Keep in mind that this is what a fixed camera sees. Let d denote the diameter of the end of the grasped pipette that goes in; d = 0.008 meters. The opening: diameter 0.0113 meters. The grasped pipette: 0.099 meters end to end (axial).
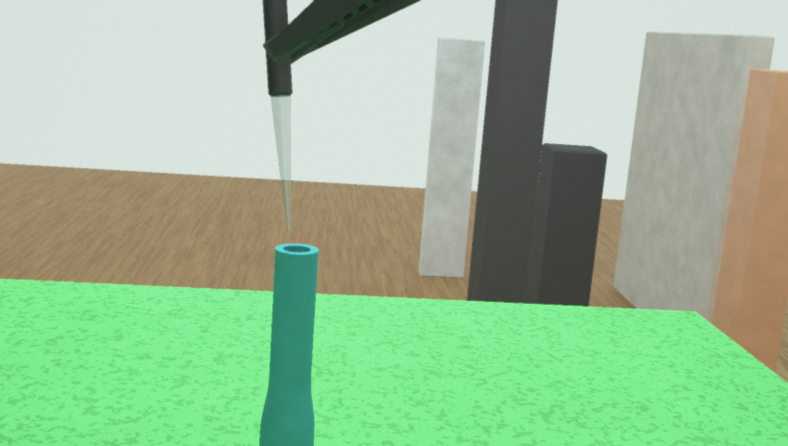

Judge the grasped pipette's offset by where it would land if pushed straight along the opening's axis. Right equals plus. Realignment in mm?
3.6 mm
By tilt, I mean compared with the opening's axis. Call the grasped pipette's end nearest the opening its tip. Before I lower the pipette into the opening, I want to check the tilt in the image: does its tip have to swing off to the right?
No
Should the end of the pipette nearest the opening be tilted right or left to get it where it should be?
left
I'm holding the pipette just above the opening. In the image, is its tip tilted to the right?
Yes
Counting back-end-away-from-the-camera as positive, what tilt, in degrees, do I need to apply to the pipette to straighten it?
-10 degrees
